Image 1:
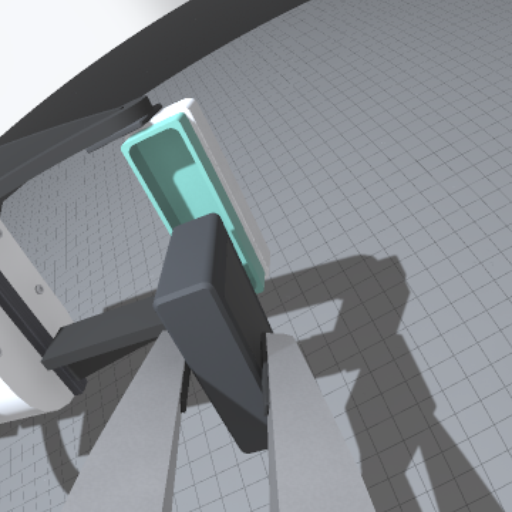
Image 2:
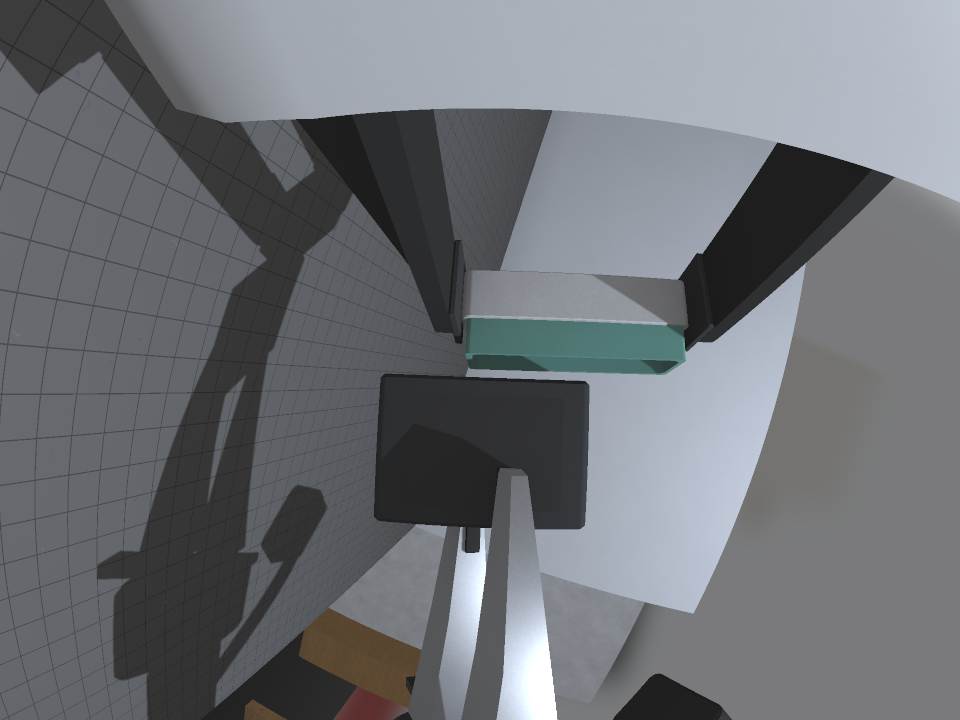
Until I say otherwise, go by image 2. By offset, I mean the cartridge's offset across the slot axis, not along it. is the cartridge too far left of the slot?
yes

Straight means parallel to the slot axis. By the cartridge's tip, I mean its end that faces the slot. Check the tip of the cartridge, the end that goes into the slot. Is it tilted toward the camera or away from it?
Toward the camera

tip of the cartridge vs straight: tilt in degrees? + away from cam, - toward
-4°

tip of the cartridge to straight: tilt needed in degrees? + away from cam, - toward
+4°
